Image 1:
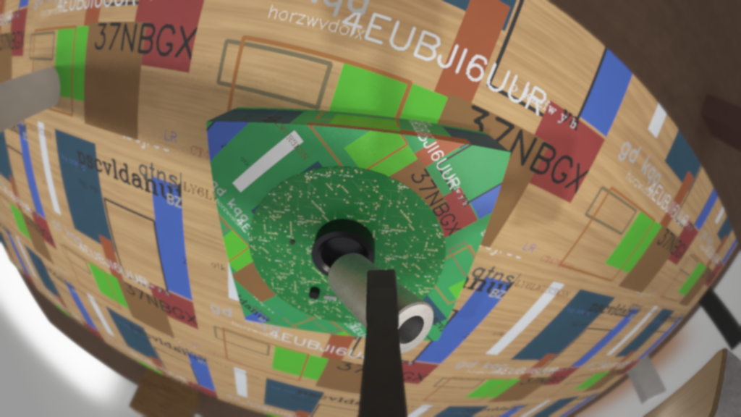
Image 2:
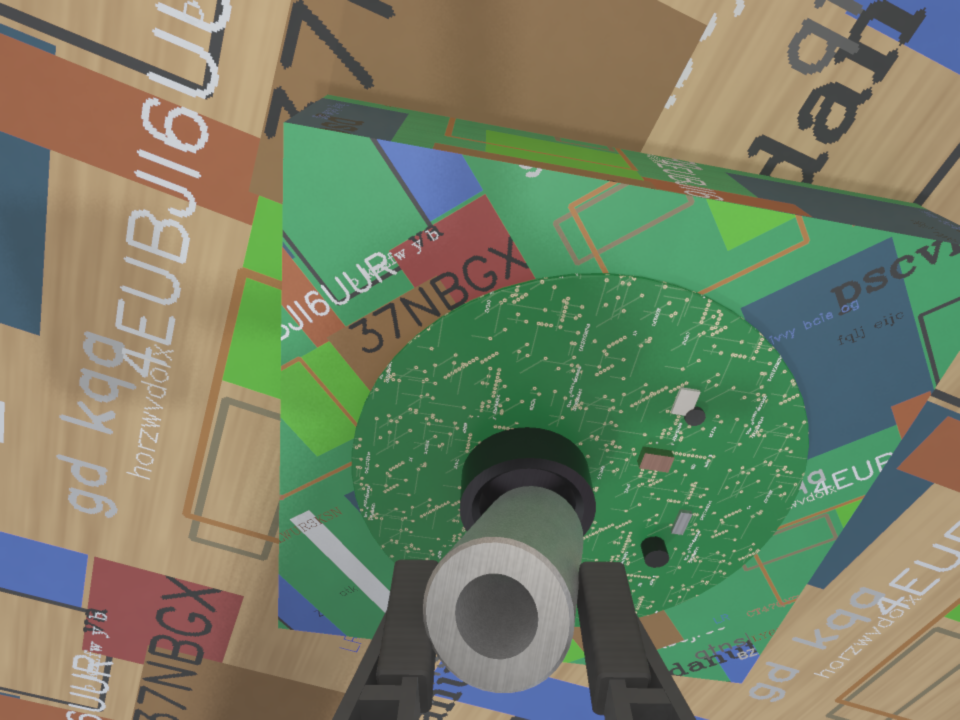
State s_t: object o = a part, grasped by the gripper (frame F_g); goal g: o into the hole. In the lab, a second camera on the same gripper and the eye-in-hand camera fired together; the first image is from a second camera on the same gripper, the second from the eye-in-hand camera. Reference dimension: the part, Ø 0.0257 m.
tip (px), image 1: (349, 274)
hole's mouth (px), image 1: (342, 257)
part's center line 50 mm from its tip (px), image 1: (403, 324)
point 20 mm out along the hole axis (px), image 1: (338, 281)
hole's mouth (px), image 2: (527, 511)
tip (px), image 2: (531, 537)
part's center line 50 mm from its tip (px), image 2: (500, 606)
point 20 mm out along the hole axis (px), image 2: (531, 568)
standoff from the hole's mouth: 14.7 mm
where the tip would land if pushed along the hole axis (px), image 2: (528, 496)
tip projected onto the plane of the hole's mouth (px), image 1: (351, 257)
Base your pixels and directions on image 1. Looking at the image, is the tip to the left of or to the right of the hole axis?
right
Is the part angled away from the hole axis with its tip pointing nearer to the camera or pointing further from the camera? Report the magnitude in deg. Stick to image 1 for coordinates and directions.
further, 19 deg
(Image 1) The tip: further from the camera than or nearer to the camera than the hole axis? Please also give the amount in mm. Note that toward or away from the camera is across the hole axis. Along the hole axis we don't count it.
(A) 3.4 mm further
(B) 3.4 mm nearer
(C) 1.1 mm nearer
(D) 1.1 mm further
C
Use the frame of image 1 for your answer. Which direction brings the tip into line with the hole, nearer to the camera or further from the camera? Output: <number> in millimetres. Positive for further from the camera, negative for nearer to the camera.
1.1
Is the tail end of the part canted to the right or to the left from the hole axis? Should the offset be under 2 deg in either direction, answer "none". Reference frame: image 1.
right
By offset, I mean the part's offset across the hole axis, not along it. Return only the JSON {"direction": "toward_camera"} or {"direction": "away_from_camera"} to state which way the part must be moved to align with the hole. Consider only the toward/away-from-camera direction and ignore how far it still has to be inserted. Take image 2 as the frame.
{"direction": "away_from_camera"}
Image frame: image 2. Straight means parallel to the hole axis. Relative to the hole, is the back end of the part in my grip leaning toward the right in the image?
No
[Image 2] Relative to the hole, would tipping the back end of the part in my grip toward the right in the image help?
Yes
